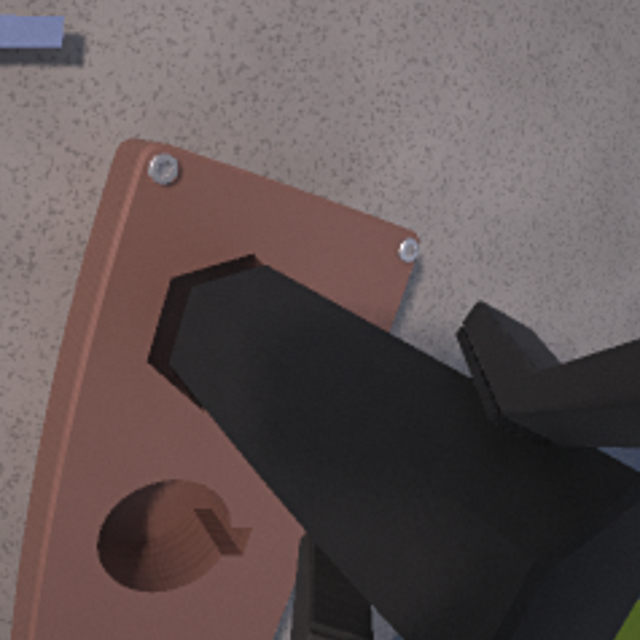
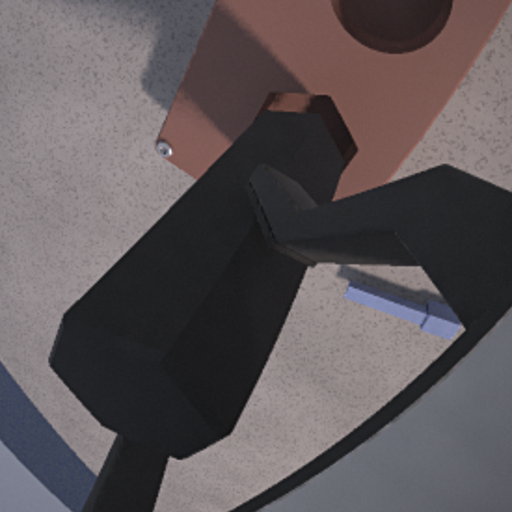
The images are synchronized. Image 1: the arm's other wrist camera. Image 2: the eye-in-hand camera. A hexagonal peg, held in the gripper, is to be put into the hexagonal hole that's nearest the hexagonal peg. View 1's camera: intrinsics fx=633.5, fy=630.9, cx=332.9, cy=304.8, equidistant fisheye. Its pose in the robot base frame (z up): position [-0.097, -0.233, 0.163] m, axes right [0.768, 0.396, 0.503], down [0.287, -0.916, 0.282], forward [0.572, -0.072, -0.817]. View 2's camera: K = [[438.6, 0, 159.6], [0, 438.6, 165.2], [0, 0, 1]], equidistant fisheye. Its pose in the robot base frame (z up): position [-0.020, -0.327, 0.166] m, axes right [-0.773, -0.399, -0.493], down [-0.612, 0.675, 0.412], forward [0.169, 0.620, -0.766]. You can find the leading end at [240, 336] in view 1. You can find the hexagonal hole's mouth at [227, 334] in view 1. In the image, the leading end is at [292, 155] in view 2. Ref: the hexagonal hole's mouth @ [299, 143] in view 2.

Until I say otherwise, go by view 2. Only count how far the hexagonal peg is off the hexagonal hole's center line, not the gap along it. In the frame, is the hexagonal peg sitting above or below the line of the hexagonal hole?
Below

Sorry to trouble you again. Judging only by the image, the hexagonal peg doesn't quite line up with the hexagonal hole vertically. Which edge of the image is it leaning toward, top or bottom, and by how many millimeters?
Bottom, 1.7 mm
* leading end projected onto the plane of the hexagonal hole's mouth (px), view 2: [297, 147]
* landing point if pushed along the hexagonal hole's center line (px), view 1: [229, 327]
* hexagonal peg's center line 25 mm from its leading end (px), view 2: [271, 189]
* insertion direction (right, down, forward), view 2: [0.49, -0.41, 0.77]
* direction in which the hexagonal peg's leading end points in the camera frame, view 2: [0.49, -0.41, 0.77]
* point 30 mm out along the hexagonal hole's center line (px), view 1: [281, 382]
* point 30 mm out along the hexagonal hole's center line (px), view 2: [276, 182]
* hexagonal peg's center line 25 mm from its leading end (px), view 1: [287, 377]
